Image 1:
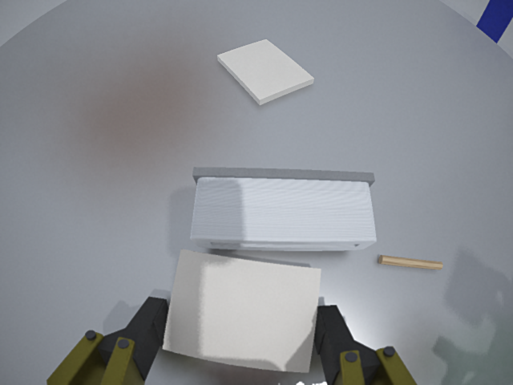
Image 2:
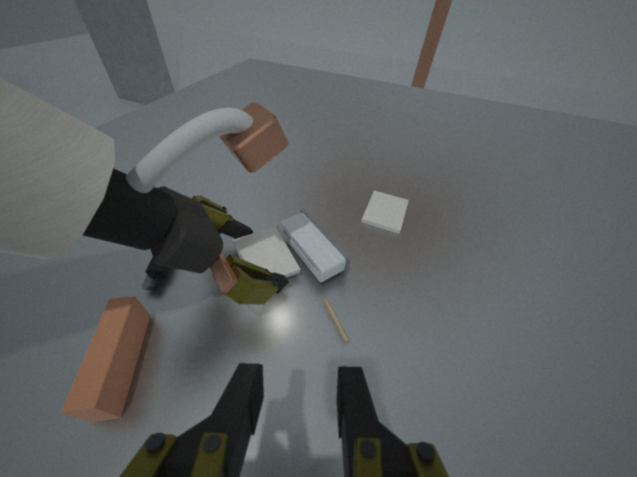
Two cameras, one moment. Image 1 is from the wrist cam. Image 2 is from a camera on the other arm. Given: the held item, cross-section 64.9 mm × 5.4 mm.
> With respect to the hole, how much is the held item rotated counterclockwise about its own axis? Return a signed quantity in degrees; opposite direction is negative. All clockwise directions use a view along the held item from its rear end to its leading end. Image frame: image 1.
0

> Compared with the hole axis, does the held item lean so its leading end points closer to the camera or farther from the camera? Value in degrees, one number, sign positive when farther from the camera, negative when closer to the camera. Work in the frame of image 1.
0

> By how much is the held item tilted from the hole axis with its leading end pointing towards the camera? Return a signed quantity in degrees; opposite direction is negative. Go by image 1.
0

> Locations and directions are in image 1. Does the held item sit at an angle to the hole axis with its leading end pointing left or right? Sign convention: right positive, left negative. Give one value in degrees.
6

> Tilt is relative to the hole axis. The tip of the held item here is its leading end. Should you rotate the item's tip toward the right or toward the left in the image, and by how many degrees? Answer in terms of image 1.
Toward the left, 6°

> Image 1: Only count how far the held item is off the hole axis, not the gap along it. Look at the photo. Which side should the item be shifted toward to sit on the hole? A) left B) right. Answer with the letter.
B

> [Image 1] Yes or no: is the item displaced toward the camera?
No
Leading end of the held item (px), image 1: (250, 261)
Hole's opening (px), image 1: (286, 246)
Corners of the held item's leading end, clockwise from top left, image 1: (181, 248), (321, 268), (318, 269), (184, 250)
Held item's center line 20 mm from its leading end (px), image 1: (243, 304)
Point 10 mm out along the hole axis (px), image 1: (286, 269)
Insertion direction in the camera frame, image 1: [0.03, -0.91, 0.41]
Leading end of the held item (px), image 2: (287, 248)
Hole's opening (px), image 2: (299, 250)
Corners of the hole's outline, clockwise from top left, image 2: (283, 228), (318, 270), (317, 274), (283, 232)
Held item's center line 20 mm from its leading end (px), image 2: (269, 254)
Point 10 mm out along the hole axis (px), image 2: (290, 254)
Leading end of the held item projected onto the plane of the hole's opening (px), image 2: (291, 246)
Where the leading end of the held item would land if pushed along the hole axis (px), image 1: (250, 249)

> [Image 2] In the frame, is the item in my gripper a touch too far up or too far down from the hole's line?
up

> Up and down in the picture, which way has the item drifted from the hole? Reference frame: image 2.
Up

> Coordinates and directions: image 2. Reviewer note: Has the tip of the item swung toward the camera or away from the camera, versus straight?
The tip has swung 4° toward the camera.

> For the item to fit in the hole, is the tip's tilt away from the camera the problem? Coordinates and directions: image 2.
No

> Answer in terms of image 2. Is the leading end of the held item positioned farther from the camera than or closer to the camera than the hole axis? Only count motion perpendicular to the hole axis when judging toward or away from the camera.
Farther

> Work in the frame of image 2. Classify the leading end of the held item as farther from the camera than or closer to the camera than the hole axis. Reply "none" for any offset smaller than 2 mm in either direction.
Farther
